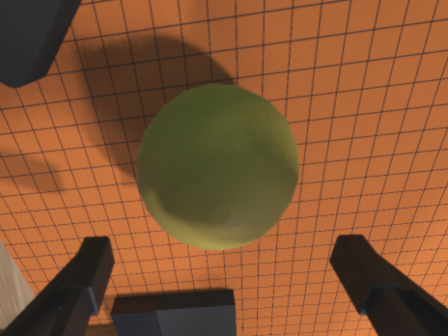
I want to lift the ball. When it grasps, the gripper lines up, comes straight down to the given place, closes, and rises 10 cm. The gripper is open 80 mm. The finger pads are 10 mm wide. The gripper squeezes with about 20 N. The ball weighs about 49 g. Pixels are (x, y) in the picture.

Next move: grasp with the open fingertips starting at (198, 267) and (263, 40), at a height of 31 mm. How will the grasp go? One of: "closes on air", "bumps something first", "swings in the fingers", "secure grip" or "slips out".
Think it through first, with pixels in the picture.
Way in: clear.
The fingers overlap it by 23 mm from their tips.
Width at the pads: 52 mm
Once gripped, the pads press on it about 10° from head-on.
Weight: about 49 g
Center of mass: (215, 171), 2 mm horizontally from the middle of where it's gripped
The pads can hold that.
Answer: secure grip
